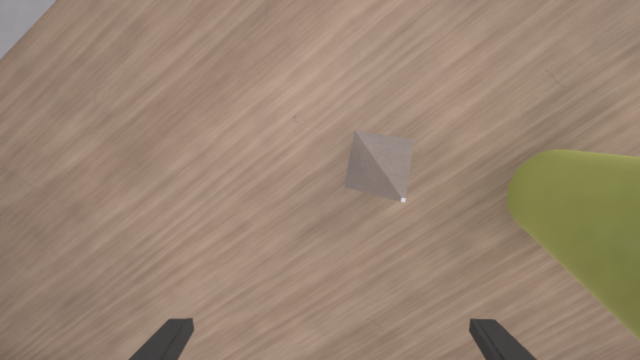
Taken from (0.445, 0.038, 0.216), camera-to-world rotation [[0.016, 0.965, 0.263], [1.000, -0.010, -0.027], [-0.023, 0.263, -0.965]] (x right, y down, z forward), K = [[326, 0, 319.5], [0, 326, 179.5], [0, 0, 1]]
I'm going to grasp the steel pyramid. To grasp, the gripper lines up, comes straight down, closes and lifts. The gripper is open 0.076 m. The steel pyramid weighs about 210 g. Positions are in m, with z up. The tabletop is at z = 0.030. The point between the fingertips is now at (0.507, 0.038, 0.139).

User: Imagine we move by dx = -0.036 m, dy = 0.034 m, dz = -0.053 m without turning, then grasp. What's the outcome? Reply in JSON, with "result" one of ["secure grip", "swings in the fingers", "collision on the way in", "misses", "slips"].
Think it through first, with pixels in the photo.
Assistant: Open fingertips: (317, 158) and (508, 156)
Their height above the table: 0.057 m
Way in: clear.
Between the pads: nothing. They close 0.010 m to the side of it.
Answer: {"result": "misses"}
